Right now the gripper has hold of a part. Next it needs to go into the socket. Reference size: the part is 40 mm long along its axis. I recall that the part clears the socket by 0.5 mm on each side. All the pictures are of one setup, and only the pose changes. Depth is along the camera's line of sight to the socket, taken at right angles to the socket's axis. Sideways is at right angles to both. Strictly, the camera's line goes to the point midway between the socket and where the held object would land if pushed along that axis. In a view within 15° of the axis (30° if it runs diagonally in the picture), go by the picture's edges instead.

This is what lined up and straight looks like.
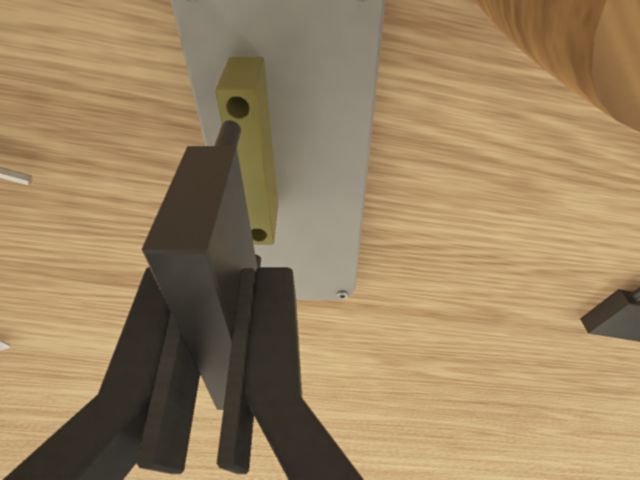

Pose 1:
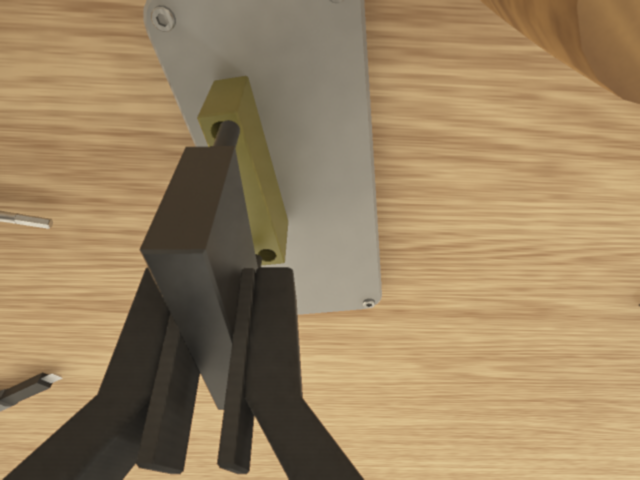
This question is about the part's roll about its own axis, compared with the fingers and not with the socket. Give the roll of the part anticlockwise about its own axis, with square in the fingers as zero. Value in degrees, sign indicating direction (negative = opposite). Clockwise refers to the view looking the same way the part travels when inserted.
+1

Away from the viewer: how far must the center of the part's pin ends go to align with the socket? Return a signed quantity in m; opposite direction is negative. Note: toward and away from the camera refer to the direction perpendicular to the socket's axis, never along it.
+0.002

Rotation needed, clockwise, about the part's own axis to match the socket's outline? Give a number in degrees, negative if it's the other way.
-8
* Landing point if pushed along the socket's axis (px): (246, 195)
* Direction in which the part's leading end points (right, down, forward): [0.00, -0.71, 0.71]

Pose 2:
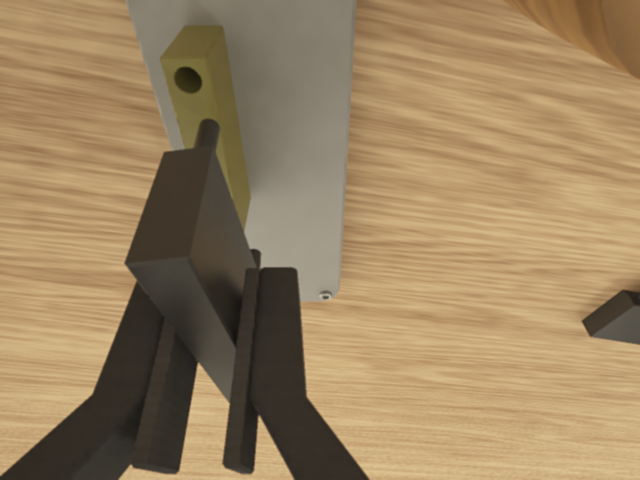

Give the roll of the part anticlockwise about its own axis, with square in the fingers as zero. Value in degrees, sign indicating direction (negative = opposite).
+6

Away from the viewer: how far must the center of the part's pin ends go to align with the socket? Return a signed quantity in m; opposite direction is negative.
-0.006

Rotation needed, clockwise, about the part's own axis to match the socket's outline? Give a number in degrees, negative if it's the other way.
+6
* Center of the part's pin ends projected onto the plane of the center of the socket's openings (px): (236, 194)
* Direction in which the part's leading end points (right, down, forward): [-0.06, -0.74, 0.67]

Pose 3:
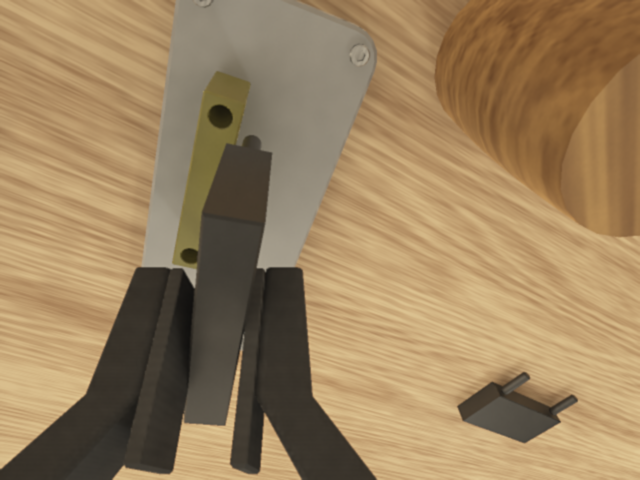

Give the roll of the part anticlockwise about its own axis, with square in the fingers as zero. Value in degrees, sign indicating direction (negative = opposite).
-14

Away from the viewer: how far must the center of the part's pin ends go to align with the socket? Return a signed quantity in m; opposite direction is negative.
-0.003

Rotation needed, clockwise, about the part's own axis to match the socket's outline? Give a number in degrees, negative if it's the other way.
+6
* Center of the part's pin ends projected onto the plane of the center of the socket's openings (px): (241, 214)
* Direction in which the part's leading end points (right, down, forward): [-0.06, -0.58, 0.82]

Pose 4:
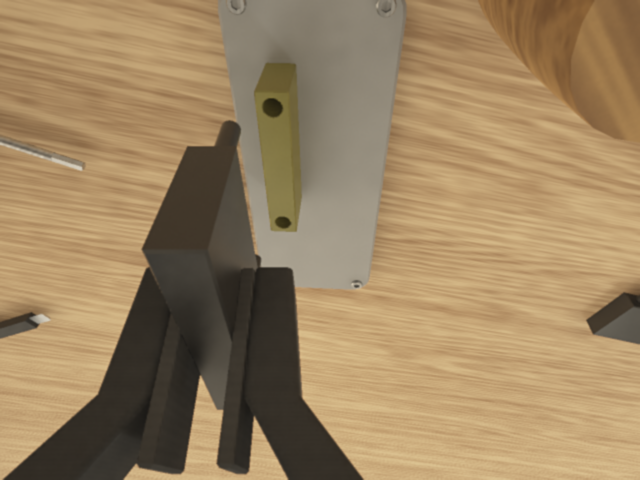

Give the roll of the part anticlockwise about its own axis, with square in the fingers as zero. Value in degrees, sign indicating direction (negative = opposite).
0

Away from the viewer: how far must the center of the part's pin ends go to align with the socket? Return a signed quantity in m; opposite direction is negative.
+0.004

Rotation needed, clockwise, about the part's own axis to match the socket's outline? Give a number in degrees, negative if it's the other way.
0
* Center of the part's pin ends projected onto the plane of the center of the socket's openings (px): (259, 154)
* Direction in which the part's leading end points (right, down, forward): [0.00, -0.71, 0.71]

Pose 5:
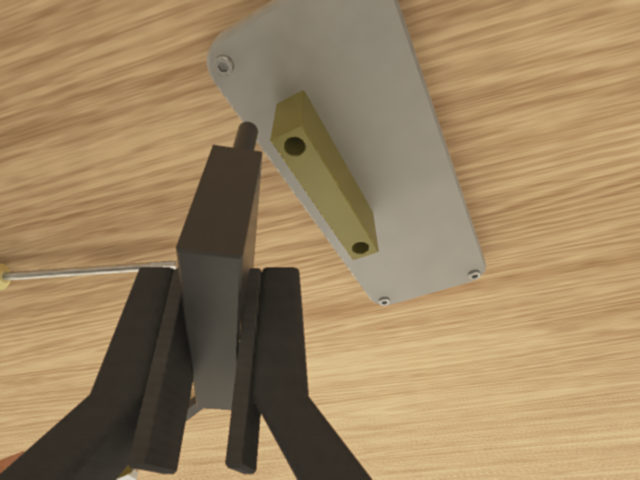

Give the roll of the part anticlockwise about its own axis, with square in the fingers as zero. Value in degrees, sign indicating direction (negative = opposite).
-10

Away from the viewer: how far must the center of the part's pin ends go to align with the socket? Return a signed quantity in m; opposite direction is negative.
+0.005

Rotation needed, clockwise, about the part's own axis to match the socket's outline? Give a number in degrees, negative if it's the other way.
-37
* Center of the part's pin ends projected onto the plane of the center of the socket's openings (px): (249, 181)
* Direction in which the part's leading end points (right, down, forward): [0.00, -0.71, 0.71]

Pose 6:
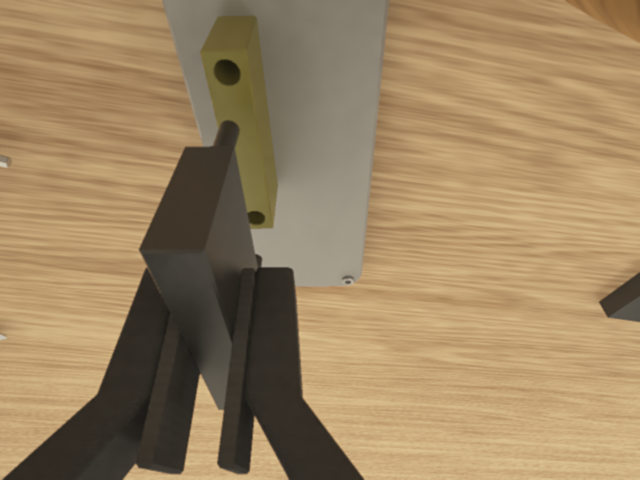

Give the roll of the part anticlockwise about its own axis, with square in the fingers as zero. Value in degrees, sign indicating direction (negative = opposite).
+1

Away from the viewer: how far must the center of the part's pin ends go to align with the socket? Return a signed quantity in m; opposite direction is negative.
-0.009

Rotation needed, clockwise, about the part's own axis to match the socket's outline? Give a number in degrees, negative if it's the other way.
0
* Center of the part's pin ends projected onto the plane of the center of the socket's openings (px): (247, 189)
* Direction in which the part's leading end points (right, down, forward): [0.00, -0.71, 0.71]

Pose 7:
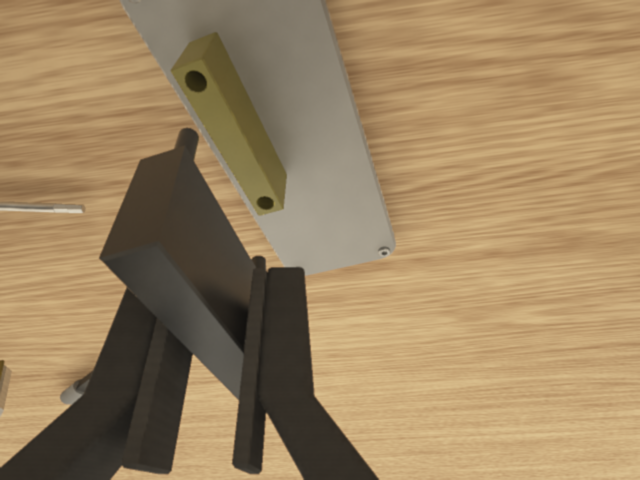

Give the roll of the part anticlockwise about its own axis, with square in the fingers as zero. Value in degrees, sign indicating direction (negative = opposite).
+15

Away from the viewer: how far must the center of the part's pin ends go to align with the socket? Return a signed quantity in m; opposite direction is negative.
-0.003

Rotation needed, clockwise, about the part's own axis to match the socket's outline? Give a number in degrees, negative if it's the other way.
-4
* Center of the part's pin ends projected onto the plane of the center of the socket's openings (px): (240, 161)
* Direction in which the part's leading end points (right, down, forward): [-0.11, -0.68, 0.73]
